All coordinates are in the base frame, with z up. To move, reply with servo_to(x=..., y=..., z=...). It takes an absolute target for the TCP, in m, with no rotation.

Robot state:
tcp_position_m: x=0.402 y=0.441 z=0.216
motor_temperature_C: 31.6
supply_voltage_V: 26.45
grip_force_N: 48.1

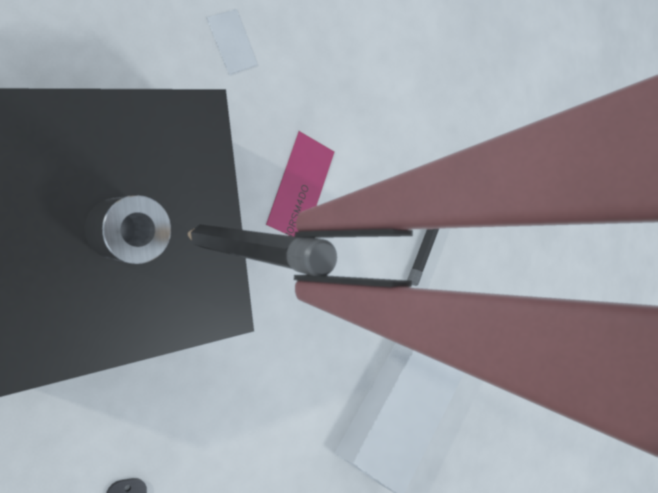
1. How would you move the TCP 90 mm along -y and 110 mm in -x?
servo_to(x=0.292, y=0.351, z=0.216)
